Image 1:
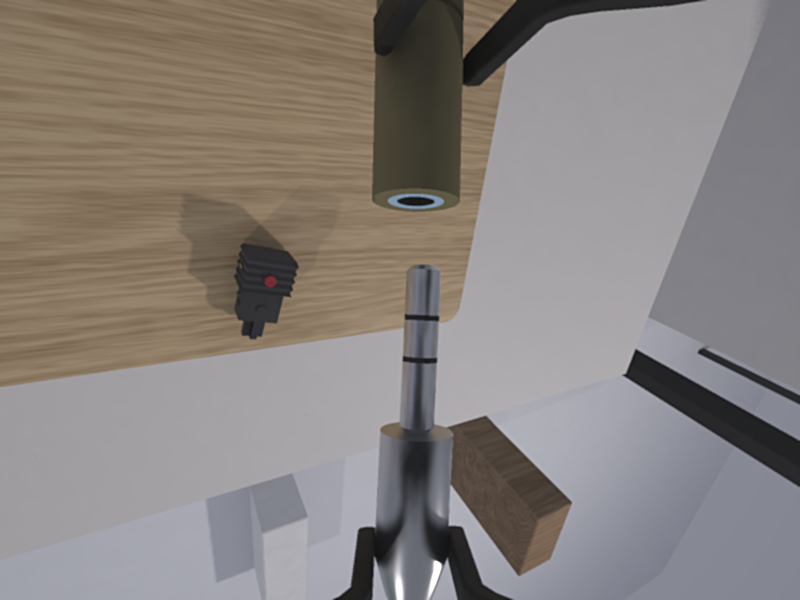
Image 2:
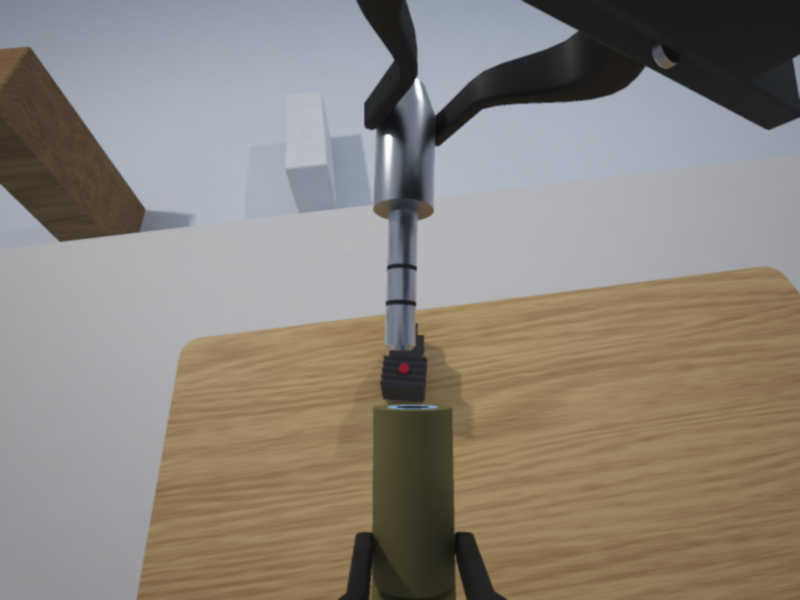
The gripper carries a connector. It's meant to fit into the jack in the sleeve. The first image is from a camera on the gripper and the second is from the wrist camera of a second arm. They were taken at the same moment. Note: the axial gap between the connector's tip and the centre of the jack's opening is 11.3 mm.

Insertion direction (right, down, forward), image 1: [0.02, -1.00, 0.02]
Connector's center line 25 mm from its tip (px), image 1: x=417, y=403
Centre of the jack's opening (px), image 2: x=412, y=407

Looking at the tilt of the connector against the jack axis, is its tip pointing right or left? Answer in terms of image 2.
Left

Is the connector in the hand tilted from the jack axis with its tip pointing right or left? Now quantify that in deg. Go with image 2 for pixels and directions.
2° left

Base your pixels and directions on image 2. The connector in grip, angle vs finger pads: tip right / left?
Left
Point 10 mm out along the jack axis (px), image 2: x=412, y=356

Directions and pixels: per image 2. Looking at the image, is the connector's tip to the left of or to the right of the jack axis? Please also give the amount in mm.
2.6 mm left
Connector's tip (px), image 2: x=399, y=350
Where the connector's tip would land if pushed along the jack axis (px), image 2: x=399, y=406

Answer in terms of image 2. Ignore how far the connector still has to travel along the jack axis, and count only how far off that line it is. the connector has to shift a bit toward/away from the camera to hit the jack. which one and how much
toward, 0.7 mm

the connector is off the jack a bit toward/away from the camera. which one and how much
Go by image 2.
away, 0.7 mm
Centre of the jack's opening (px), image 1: x=415, y=201
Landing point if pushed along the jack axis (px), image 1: x=425, y=204
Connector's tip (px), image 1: x=424, y=265
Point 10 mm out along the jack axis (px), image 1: x=414, y=257

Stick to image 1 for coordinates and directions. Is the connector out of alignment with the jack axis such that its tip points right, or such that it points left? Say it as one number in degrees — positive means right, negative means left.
1
